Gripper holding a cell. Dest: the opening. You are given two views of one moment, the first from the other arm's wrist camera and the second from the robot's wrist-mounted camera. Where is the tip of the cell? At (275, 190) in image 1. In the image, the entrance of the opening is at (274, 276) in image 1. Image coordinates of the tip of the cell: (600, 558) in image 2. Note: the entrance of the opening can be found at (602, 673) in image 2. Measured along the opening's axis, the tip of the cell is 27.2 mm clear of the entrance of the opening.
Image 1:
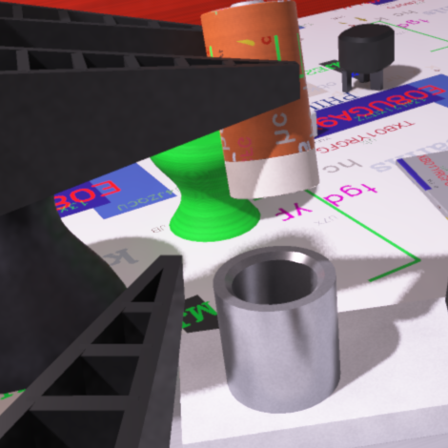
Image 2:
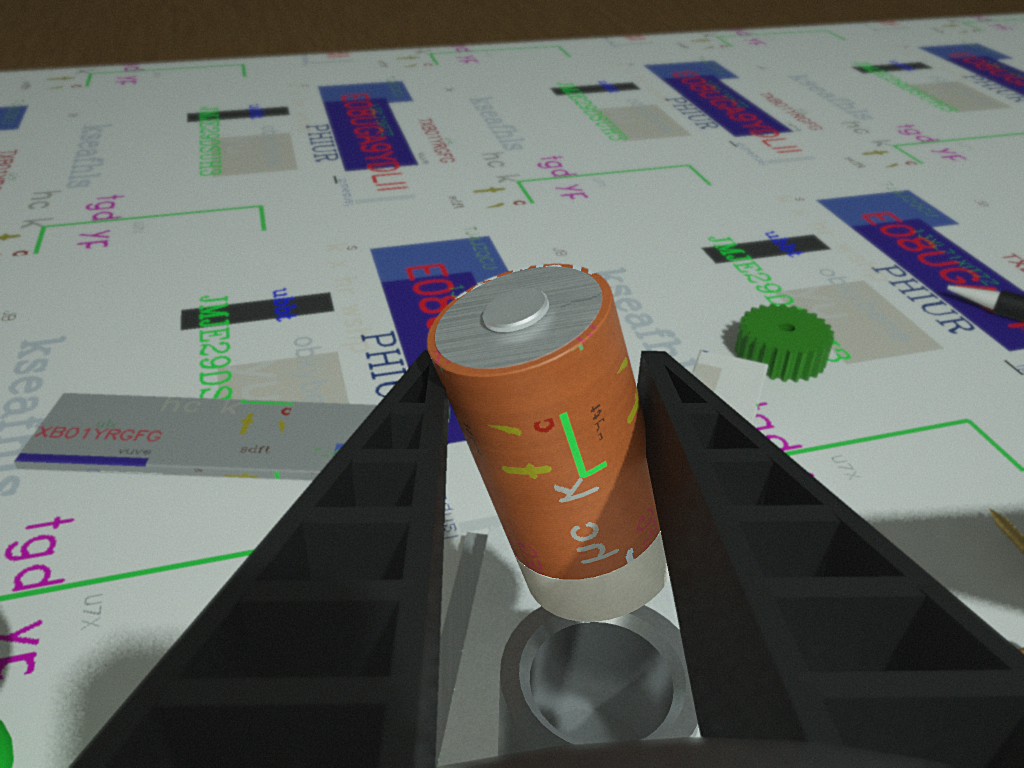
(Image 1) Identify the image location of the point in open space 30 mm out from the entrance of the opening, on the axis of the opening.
(265, 186)
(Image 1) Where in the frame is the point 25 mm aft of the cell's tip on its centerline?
(262, 101)
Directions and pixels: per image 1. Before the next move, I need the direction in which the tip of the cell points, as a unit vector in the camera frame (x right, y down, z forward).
[0.14, 0.95, 0.26]
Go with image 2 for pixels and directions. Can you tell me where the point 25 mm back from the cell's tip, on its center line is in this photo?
(563, 449)
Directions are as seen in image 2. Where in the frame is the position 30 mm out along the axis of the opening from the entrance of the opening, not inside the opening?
(618, 562)
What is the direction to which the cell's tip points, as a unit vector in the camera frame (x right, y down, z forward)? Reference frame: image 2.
[0.28, 0.77, 0.57]
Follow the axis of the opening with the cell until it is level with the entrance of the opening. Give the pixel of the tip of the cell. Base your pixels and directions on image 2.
(587, 658)
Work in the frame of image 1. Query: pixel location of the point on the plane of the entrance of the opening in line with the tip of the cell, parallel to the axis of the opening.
(282, 270)
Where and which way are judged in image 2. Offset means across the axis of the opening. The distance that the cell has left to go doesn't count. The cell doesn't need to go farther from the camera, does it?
No, it doesn't.
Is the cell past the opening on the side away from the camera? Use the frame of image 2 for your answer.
Yes
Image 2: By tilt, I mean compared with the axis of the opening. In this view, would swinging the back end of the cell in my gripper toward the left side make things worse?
Yes
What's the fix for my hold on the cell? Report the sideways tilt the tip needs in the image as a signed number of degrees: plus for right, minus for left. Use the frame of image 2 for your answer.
-17°
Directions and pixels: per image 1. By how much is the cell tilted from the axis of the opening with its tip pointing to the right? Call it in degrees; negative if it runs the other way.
3
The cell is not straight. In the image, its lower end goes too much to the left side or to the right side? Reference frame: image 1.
right
